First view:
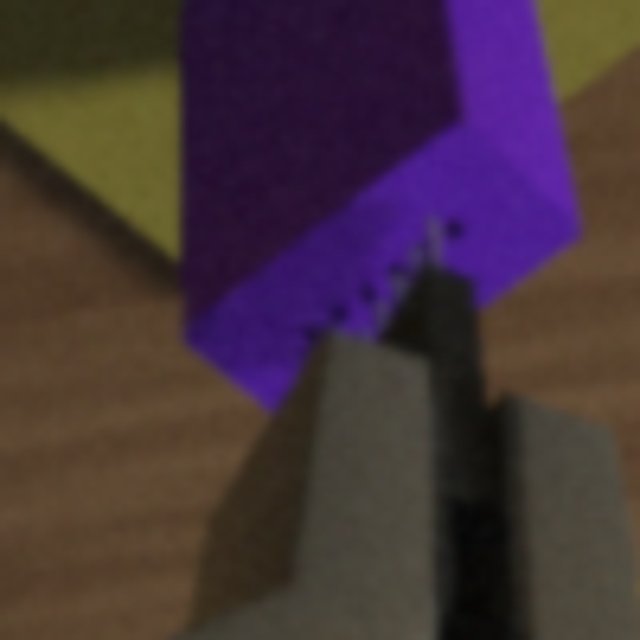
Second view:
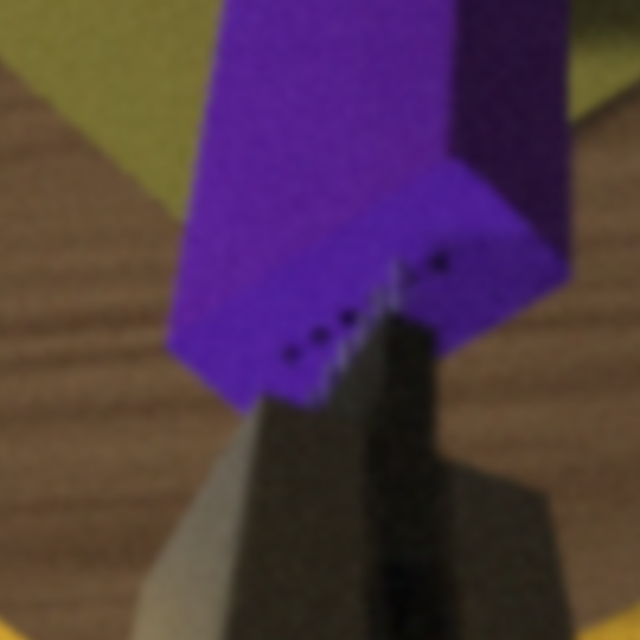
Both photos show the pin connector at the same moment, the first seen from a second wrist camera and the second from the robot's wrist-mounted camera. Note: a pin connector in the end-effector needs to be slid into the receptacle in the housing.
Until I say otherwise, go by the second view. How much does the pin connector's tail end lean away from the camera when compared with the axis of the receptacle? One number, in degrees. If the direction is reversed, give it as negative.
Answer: 0
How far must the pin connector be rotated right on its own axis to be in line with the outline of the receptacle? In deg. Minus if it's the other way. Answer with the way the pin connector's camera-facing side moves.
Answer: 23
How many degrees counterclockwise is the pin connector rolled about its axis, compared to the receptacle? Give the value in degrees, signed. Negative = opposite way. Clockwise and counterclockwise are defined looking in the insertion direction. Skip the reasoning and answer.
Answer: 23
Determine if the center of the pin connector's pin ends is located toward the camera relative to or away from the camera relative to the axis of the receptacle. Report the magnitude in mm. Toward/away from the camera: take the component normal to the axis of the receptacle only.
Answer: Away, 0.5 mm
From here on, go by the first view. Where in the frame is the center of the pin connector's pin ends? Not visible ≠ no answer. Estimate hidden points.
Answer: (388, 291)
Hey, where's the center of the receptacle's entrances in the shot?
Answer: (378, 284)
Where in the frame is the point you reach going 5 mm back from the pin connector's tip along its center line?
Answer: (391, 339)
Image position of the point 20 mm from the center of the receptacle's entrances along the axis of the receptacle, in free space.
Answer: (399, 490)
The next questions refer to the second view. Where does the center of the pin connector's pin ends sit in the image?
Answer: (356, 328)
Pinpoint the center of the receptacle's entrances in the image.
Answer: (366, 310)
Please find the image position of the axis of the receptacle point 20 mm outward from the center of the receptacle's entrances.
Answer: (348, 528)
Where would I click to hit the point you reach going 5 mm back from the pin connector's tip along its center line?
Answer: (354, 380)
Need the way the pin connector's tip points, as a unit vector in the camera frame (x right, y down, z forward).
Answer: [0.00, -0.69, 0.72]
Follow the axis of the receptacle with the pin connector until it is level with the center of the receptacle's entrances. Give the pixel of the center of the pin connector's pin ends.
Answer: (357, 315)
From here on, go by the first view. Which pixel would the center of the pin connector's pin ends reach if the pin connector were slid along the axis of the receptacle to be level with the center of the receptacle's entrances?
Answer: (387, 278)
